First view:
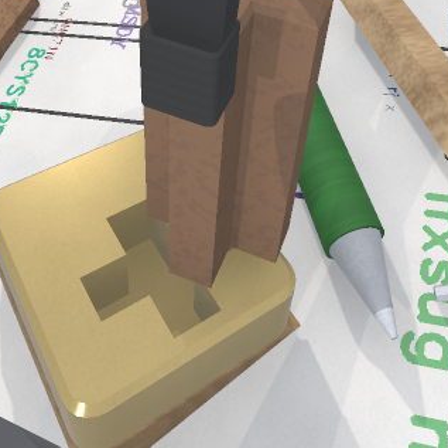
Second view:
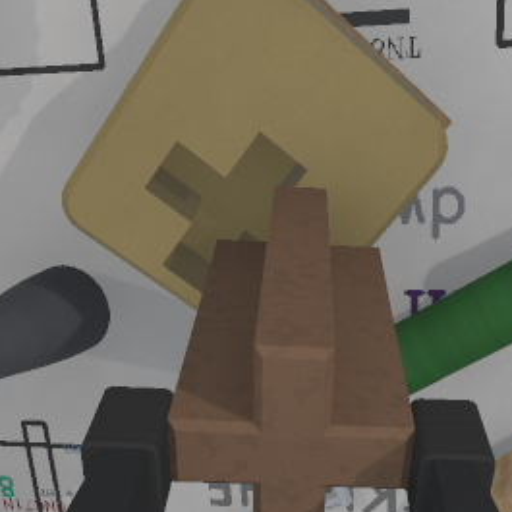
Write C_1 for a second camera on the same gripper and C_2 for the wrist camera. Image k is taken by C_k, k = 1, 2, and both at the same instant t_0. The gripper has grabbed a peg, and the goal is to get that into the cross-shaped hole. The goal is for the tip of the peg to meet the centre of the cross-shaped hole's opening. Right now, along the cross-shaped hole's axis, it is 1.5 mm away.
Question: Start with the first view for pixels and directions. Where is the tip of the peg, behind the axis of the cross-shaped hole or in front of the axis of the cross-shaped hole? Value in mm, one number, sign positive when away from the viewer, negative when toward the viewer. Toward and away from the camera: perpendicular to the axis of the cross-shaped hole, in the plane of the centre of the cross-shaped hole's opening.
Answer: 10
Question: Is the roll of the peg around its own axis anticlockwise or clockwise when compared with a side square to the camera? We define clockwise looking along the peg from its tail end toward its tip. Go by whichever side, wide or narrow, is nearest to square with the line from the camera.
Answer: clockwise
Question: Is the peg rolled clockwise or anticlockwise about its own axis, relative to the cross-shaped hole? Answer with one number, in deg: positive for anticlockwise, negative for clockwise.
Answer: 36
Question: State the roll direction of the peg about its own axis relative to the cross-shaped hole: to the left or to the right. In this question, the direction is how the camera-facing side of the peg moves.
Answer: right
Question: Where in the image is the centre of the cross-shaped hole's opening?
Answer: x=160, y=261
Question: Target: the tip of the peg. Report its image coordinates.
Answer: x=217, y=224
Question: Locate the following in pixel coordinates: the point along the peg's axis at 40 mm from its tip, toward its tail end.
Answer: x=226, y=117
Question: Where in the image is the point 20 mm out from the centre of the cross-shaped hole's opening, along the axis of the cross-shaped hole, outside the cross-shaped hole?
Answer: x=160, y=213
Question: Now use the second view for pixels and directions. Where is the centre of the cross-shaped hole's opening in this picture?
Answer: x=232, y=219
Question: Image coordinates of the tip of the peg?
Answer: x=297, y=265
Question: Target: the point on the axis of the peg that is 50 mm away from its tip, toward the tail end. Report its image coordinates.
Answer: x=293, y=373
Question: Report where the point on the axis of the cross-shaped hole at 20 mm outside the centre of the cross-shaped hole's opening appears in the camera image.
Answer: x=224, y=251
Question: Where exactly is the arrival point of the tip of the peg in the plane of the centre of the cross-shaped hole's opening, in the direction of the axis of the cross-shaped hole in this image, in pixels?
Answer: x=297, y=262
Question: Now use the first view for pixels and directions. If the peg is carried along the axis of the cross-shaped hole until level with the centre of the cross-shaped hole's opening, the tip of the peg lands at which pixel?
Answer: x=217, y=227
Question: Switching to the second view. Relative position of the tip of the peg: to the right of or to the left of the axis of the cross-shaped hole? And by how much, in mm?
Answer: right, 15 mm
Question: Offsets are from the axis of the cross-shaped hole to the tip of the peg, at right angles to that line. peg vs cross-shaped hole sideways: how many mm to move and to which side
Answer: 15 mm, left
